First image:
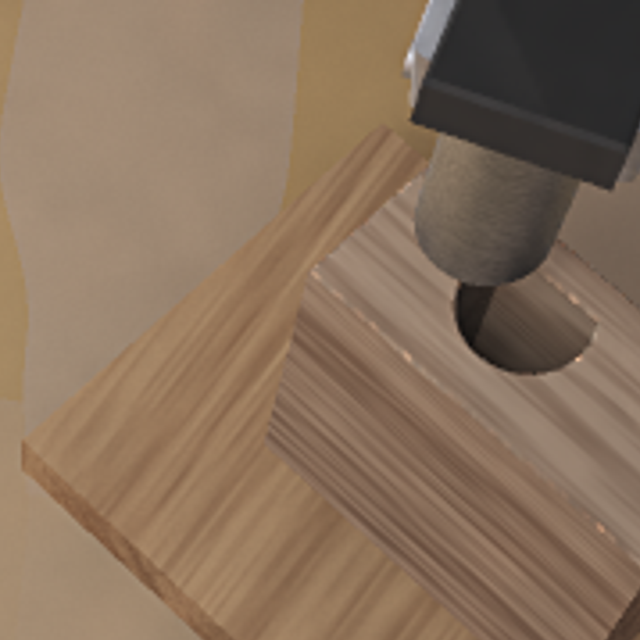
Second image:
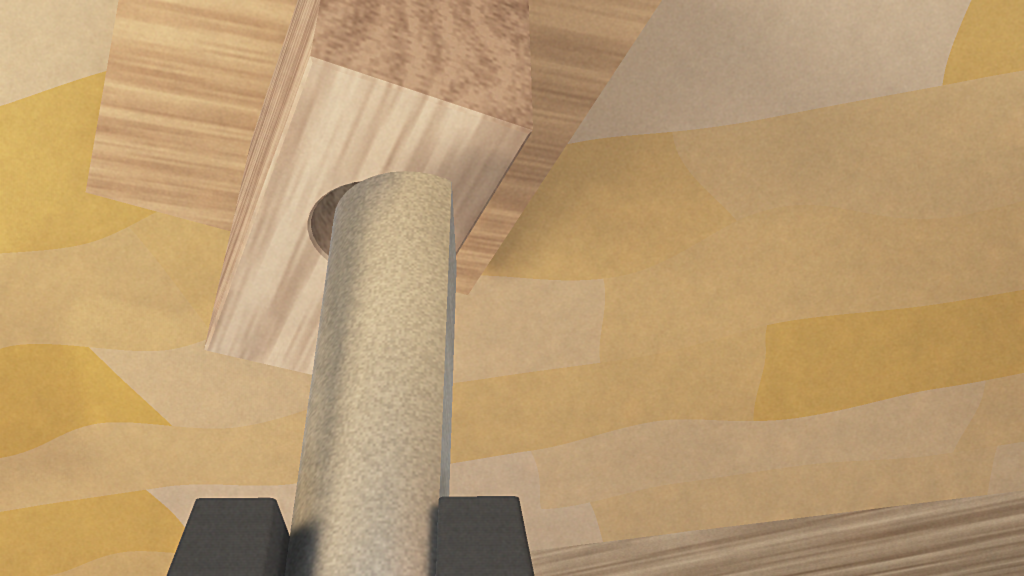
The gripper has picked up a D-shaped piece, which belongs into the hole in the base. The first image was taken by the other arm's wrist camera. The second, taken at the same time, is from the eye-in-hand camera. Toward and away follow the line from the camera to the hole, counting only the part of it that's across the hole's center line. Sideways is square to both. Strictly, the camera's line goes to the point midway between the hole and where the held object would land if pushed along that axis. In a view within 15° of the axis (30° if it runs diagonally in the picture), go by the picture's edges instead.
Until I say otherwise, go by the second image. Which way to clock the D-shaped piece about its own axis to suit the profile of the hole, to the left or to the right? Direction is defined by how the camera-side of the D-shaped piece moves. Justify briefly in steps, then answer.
Across its tip, its midline runs from (357, 221) to (464, 221)
Matched to the hole, that would run from (359, 206) to (460, 236)
So it's rolled about 24° to the left
So: Right
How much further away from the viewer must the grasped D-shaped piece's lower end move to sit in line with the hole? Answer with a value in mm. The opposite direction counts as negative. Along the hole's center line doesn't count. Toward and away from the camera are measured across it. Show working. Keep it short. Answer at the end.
The second image: tip at (411, 221), hole at (381, 232)
The first image: tip at (483, 226), hole at (527, 309)
Let g be the gap along the axis, d the offset away from the second image's camera, and s the offset to the right in the second image
s ≈ 3.5 mm
In the second image it looks -1.7 mm out along the axis: 0.74 g + 0.67 d - 0.01 s = -1.7
In the first image it looks -9.3 mm across the axis (right is positive): 0.99 d + 0.11 s = -9.3
Solving: g = 6.6 mm, d = -9.8 mm
So: 9.8
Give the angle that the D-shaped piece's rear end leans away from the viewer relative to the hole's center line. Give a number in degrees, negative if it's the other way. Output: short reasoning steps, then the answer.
If it were straight, the D-shaped piece would be seen about 47° from end-on
It's seen about 47° from end-on
Its rear end leans 47 - 47 = 0°
So: 0
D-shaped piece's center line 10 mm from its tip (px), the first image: (501, 179)
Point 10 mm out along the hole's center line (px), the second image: (376, 291)
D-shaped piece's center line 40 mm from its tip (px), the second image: (388, 529)
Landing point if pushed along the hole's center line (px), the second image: (413, 182)
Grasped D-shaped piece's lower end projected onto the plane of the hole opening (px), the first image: (472, 255)
